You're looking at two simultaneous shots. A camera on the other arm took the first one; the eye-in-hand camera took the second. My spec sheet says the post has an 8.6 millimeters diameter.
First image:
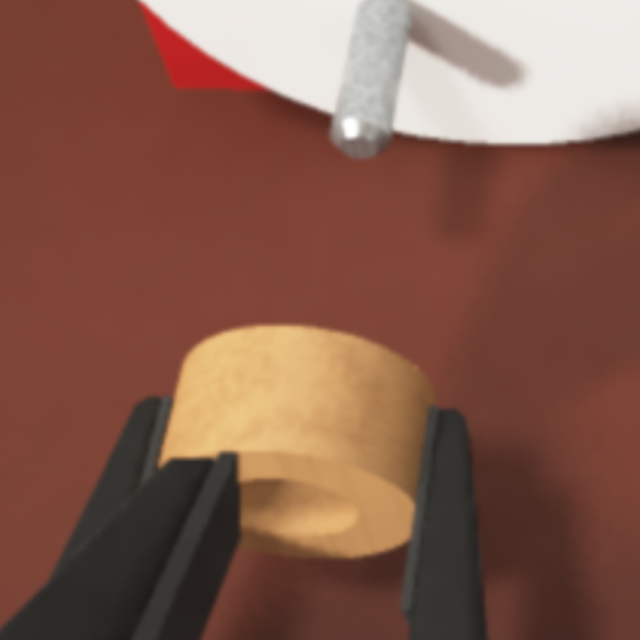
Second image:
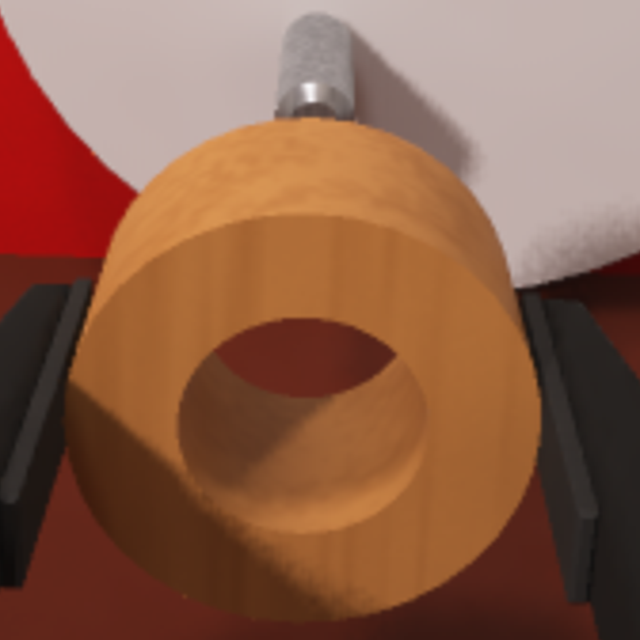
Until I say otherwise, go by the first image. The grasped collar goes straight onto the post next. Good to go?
Yes. It's lined up and straight, so slide it straight on.
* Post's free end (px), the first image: [358, 147]
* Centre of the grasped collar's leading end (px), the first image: [310, 387]
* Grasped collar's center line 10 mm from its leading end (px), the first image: [297, 459]
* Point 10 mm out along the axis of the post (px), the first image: [347, 205]
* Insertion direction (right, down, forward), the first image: [0.05, -0.80, 0.59]
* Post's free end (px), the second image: [314, 125]
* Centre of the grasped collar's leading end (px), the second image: [307, 304]
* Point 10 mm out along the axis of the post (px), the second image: [312, 165]
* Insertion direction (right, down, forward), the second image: [-0.01, -0.30, 0.95]
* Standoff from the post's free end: 38.5 mm
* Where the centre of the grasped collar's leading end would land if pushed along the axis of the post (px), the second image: [314, 117]
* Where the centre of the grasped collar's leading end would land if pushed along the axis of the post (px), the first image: [357, 143]

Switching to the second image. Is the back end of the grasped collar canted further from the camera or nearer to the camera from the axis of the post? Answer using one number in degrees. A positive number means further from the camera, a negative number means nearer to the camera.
0
